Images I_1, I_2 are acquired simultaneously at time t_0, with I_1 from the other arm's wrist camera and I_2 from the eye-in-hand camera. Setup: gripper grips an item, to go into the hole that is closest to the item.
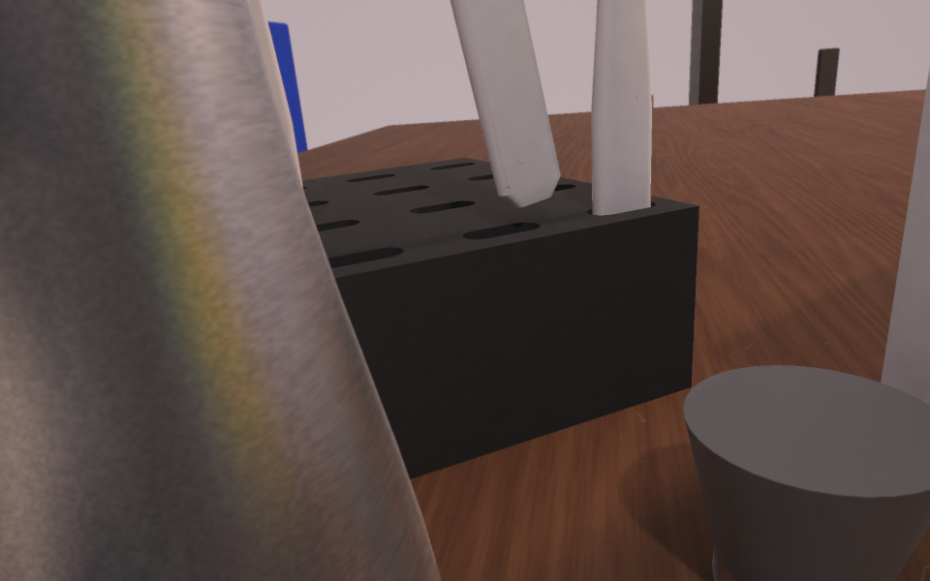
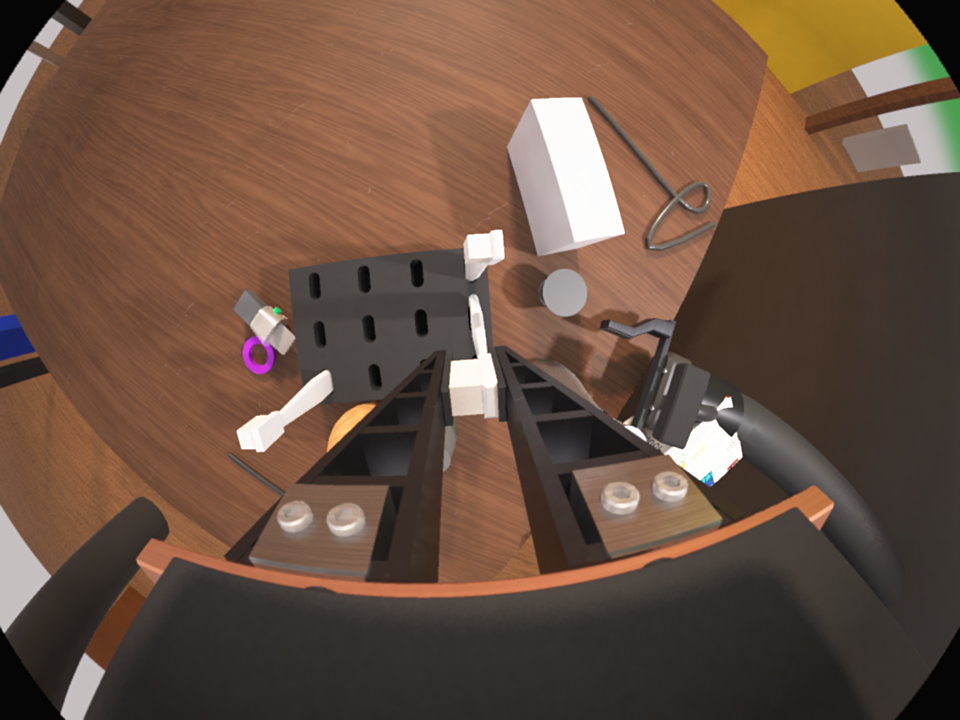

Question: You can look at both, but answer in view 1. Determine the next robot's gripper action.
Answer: Tilt the item's back end 10.1 deg to the right, pivoting on its leading end. Move the item 7.9 mm to the left and 4.6 mm nearer to the camera. Then push it straight in.
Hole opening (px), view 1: (501, 230)
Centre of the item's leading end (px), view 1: (533, 201)
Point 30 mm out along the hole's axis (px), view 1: (493, 98)
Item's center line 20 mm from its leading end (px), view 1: (514, 118)
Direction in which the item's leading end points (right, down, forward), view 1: [0.25, 0.92, 0.31]
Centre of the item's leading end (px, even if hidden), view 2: (473, 305)
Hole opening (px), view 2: (474, 318)
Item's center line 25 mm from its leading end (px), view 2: (475, 313)
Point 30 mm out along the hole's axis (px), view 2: (479, 321)
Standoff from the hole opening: 5.5 mm
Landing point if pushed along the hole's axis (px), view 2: (473, 305)
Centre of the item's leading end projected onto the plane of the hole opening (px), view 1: (534, 224)
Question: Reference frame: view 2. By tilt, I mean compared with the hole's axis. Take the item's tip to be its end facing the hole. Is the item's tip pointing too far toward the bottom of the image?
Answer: No
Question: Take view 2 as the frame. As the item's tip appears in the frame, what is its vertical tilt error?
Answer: Tip tilted up
